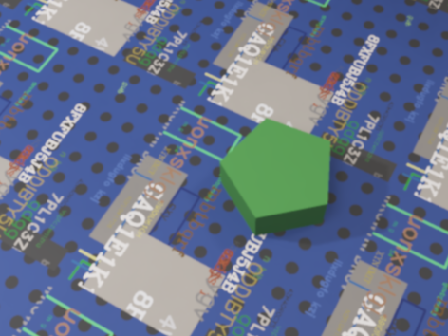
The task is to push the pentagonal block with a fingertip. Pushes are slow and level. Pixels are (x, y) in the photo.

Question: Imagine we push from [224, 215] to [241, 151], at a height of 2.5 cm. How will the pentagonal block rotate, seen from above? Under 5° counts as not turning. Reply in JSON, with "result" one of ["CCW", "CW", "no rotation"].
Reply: {"result": "CW"}

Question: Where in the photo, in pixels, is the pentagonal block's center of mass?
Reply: [278, 178]

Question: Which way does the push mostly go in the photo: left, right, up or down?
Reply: up
